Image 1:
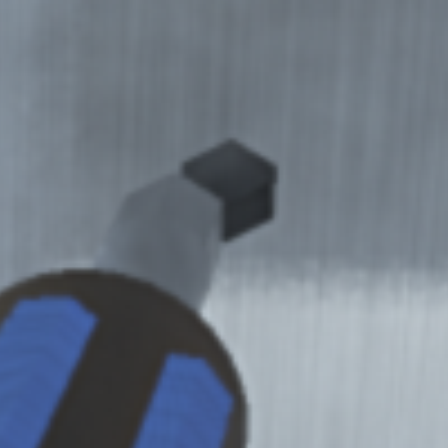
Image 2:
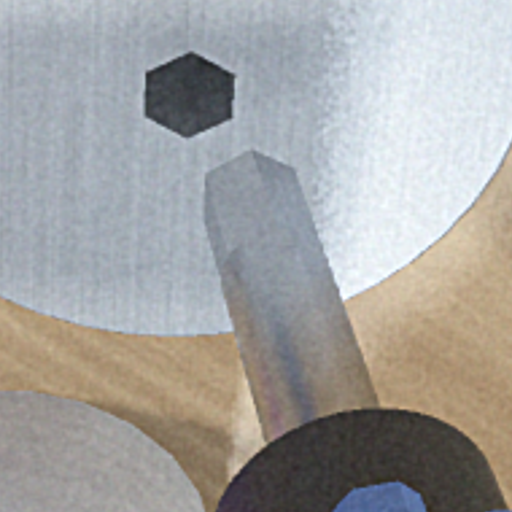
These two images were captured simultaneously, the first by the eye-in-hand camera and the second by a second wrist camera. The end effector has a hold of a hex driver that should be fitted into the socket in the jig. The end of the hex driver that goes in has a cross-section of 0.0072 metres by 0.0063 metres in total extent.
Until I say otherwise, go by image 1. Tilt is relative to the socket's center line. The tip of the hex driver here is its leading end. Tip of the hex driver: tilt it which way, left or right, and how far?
7.9° to the left
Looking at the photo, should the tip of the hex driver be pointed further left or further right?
It should be pointed further left.
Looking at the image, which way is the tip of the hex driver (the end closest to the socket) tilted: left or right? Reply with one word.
right
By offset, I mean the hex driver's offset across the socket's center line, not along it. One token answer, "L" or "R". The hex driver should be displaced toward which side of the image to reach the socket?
R
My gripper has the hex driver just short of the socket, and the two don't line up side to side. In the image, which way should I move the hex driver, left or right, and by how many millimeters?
Right, 4 mm
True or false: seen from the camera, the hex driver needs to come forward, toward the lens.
False
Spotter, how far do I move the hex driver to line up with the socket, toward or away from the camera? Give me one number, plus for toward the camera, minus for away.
-1 mm
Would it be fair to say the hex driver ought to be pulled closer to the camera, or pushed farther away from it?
pushed
